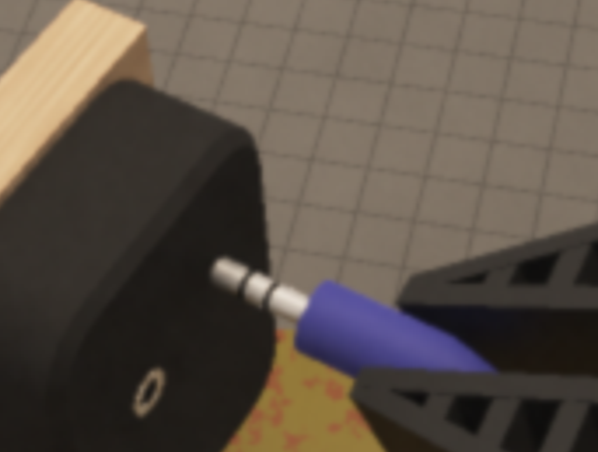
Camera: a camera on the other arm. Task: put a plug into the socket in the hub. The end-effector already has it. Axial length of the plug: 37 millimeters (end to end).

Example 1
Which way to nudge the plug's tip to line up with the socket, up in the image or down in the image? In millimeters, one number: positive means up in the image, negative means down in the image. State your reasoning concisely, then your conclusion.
Leading end at (215, 269), socket at (149, 392)
Gap along the axis ≈ 1.8 mm
Pushed straight in, it lands at (203, 264)
Its miss has a component of 139.2 px up in the image
Scale that way ≈ 8.23 px/mm
Offset = 139.2 / 8.23 = 16.9 mm
Answer: -16.9
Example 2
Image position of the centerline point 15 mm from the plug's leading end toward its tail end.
(321, 319)
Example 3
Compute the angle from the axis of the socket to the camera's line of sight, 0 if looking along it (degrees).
68
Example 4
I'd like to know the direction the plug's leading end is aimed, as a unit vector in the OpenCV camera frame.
[-0.84, -0.37, 0.40]
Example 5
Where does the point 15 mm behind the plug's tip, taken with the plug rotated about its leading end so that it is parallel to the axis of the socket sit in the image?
(321, 319)
